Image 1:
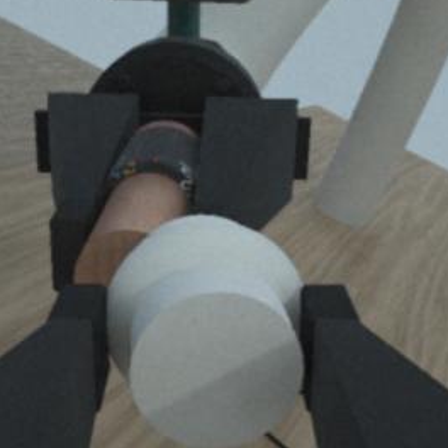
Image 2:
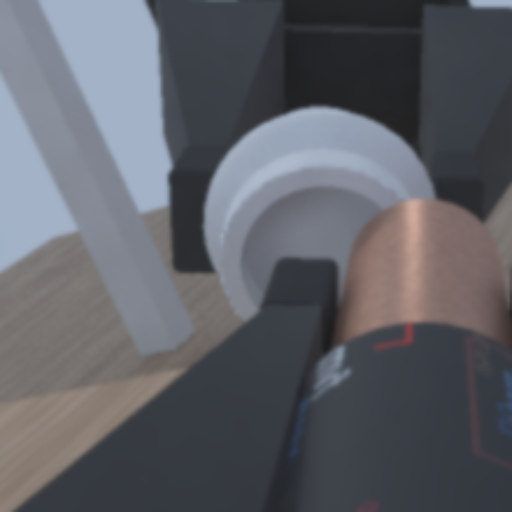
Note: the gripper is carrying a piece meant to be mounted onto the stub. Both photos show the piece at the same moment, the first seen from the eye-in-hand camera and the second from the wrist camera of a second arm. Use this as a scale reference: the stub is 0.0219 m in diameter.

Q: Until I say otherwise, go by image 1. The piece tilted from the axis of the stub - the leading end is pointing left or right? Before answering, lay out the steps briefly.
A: Leading end at (200, 287)
30 mm back along its center line: (213, 352)
If it were straight, that would be at (193, 354)
The difference has a component of 18.3 px right
At about 6.12 px/mm, that's 18.3 / 6.12 = 3.0 mm
Its tail end leans asin(3.0 / 30) = 6° that way, so its leading end points left
=> Left
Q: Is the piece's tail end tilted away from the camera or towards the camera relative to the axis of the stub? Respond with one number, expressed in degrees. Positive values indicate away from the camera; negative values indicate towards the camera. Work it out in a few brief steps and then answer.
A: Leading end at (200, 287)
30 mm back along its center line: (213, 352)
If it were straight, that would be at (193, 354)
The difference has a component of 5.6 px towards the camera
At about 5.54 px/mm, that's 5.6 / 5.54 = 1.0 mm
Its tail end leans asin(1.0 / 30) = 2° that way, so its leading end points away from the camera
=> -2
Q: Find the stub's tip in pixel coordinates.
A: (128, 282)
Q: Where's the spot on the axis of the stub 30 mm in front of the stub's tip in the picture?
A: (107, 347)
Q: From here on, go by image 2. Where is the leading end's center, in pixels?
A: (324, 264)
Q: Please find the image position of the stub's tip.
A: (424, 272)
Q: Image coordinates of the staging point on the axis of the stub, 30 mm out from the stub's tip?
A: (425, 205)
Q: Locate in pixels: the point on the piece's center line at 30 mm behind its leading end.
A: (321, 197)
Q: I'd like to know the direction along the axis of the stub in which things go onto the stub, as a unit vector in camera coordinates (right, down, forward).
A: [0.00, 0.37, -0.93]
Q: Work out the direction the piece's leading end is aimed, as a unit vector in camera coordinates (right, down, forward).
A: [0.10, 0.38, -0.92]
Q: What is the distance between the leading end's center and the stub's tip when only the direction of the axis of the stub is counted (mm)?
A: 2.1 mm
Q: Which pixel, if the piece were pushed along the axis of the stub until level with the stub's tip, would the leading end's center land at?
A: (323, 269)
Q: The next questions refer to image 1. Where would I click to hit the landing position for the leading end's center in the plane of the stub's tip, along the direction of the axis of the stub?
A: (200, 283)
